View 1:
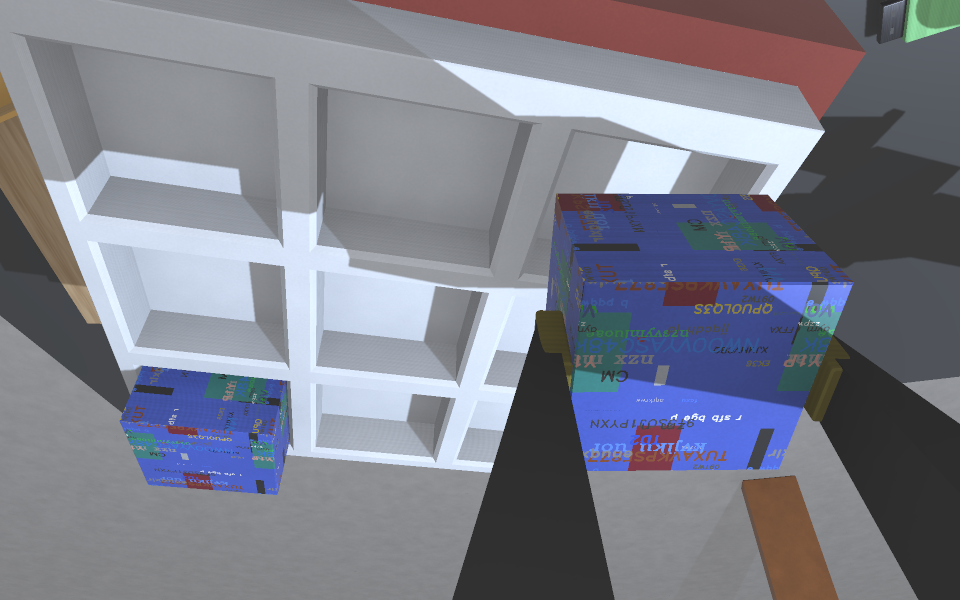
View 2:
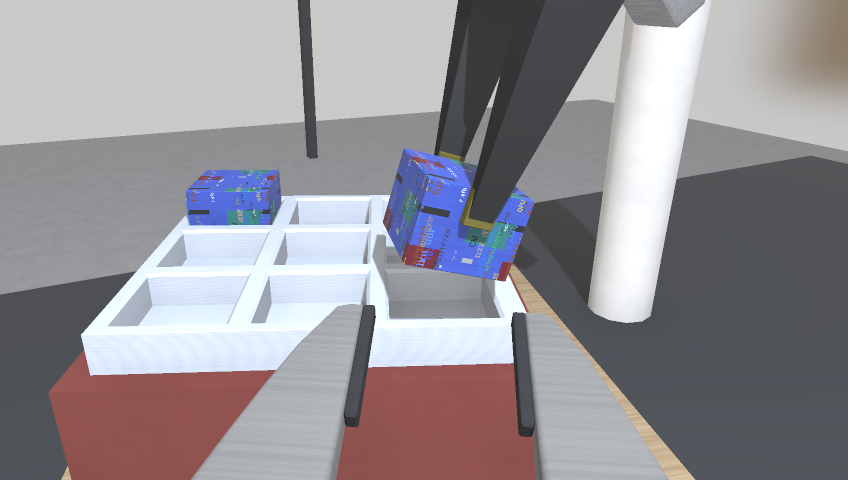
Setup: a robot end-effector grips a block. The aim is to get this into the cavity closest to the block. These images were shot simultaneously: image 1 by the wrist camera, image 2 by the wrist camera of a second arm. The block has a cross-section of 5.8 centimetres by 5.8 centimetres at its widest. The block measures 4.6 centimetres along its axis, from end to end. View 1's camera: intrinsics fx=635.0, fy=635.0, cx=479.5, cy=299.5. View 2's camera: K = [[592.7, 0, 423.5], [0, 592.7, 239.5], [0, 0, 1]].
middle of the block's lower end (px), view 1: (644,283)
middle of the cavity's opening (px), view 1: (636,227)
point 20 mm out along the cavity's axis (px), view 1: (647,272)
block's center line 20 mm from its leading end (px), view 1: (662,322)
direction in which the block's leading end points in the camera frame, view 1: [-0.03, -0.55, 0.83]
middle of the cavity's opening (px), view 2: (440,291)
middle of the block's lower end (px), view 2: (440,251)
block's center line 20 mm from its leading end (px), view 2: (451,218)
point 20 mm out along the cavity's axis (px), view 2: (441,259)
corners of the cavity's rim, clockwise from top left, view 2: (387,270), (482,268), (501,315), (389,318)
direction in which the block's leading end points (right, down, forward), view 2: [-0.28, 0.91, 0.32]
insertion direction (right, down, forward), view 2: [-0.02, 0.93, 0.38]
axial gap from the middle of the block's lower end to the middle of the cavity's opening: 24.6 mm
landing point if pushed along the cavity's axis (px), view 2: (439,290)
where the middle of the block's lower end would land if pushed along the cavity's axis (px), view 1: (631,227)
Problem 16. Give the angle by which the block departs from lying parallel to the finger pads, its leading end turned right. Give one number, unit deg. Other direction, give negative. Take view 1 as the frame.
-2
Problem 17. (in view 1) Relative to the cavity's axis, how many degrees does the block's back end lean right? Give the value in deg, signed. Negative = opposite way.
7
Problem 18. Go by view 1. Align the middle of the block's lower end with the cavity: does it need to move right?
yes
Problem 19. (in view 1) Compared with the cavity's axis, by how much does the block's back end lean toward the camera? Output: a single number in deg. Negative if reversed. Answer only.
14
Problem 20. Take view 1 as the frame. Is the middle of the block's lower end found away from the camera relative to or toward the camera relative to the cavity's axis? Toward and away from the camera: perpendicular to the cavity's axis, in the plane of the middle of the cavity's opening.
toward
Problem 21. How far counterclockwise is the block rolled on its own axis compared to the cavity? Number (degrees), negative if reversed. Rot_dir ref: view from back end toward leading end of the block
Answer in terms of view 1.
10
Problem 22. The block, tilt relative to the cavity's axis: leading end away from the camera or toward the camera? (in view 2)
toward
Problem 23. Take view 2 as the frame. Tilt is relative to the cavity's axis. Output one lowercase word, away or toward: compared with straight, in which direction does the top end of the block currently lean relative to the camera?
away
